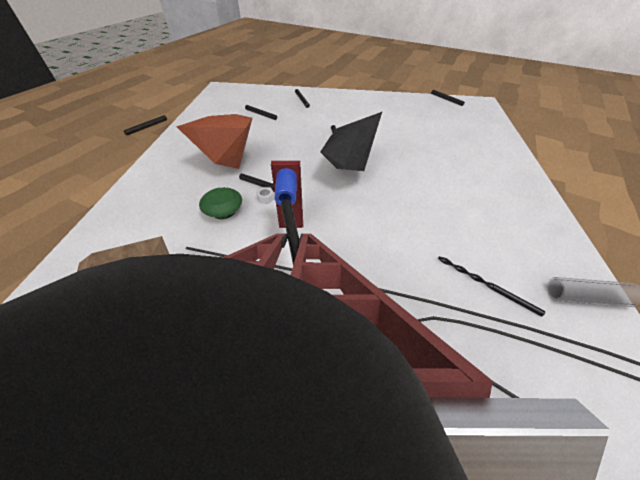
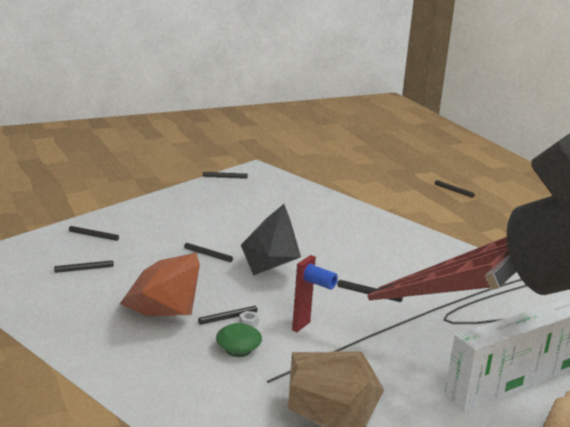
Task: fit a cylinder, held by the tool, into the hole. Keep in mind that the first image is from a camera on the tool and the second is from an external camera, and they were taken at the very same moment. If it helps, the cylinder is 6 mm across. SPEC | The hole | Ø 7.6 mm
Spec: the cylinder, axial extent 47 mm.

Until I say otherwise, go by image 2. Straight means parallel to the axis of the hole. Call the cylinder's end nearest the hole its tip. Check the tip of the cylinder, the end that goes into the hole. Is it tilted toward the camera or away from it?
Toward the camera
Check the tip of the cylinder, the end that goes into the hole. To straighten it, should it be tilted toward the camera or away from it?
Away from it
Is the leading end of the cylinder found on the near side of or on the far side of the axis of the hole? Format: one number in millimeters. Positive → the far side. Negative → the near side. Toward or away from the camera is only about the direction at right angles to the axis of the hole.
0.5
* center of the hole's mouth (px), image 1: (285, 198)
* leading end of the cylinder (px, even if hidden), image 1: (285, 202)
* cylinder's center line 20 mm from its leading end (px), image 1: (290, 225)
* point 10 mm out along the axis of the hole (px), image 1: (284, 210)
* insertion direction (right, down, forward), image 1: [-0.04, -0.74, 0.67]
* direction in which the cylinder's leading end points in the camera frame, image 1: [-0.21, -0.72, 0.67]
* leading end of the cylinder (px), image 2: (338, 283)
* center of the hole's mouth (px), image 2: (333, 281)
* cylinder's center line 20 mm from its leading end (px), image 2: (364, 289)
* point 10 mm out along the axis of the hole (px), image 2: (345, 286)
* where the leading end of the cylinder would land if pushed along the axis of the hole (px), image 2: (334, 281)
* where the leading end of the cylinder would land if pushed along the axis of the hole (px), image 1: (286, 198)
